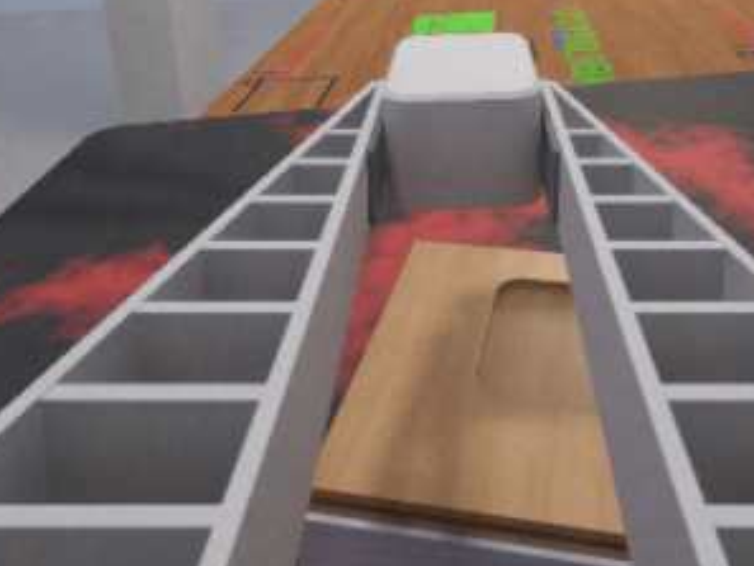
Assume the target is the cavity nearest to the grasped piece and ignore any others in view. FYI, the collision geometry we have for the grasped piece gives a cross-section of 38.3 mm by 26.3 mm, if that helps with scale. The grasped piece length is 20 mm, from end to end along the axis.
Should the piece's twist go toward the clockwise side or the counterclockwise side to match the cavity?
clockwise

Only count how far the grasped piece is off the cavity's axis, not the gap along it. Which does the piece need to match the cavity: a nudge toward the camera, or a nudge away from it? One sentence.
It needs a nudge away from the camera.

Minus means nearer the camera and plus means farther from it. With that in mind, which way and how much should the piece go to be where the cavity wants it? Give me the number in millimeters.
+6.1 mm

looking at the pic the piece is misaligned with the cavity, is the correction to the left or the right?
to the right

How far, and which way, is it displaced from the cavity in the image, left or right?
18.0 mm left

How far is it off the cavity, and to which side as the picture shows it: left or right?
18.0 mm to the left

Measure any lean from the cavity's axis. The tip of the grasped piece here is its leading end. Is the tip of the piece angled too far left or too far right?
Too far right

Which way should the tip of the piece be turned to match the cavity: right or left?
Left
